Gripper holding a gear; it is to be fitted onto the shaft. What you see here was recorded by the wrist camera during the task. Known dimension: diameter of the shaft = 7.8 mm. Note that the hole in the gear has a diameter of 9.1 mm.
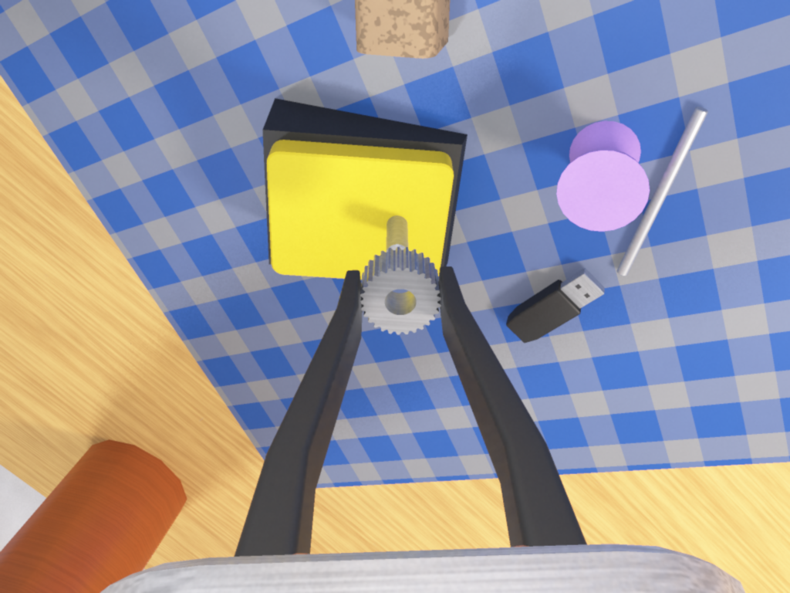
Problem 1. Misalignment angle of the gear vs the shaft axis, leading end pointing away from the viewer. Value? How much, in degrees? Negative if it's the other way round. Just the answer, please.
3

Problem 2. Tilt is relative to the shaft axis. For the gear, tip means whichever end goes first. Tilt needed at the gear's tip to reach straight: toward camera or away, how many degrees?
Toward, 3°

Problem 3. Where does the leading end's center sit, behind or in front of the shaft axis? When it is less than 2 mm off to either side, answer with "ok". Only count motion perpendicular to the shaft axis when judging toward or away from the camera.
In front

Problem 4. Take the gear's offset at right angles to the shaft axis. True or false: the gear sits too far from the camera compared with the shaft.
False
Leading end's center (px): (400, 280)
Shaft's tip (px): (397, 254)
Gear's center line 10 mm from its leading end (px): (400, 299)
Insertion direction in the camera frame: [0.00, -0.60, 0.80]
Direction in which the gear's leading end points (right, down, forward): [0.00, -0.56, 0.83]
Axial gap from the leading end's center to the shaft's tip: 26.5 mm
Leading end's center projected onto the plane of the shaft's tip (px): (399, 234)
